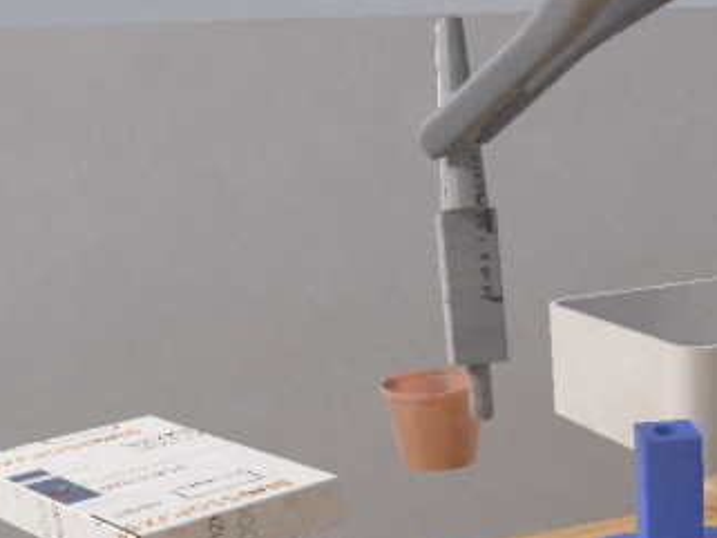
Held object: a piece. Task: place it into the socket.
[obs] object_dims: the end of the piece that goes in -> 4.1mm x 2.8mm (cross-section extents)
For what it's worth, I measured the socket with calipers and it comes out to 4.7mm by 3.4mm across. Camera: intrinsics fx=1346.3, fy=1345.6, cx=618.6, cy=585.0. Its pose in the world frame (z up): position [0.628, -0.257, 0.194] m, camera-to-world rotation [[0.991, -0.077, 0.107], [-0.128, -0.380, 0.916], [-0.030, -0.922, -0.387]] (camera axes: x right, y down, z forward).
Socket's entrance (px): (667, 430)
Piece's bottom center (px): (482, 419)
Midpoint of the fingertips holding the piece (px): (446, 142)
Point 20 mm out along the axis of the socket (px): (665, 272)
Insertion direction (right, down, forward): [0.03, 0.92, 0.39]
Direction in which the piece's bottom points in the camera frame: [0.06, 0.98, 0.21]
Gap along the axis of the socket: 3 mm
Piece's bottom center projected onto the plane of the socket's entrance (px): (484, 440)
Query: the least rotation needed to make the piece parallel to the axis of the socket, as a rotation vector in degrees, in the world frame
[11, 1, 0]
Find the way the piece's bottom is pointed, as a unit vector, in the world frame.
[0.01, -0.19, -0.98]
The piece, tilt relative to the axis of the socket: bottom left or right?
Right
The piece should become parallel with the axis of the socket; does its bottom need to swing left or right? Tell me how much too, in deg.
Left, 2°
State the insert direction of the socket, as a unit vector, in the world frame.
[0.00, 0.00, -1.00]
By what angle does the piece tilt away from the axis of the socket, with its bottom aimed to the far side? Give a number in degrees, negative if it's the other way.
-11
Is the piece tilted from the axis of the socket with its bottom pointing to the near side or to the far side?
Near side
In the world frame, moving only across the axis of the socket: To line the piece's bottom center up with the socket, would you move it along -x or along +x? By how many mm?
+x, 23 mm
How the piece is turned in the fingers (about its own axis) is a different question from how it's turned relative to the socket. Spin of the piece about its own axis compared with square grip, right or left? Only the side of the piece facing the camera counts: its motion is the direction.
Right
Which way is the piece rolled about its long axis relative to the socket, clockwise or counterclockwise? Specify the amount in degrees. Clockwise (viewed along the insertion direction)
Hard to tell from this view: probably between 22° clockwise and 11° counterclockwise. A closer look or another angle would help.
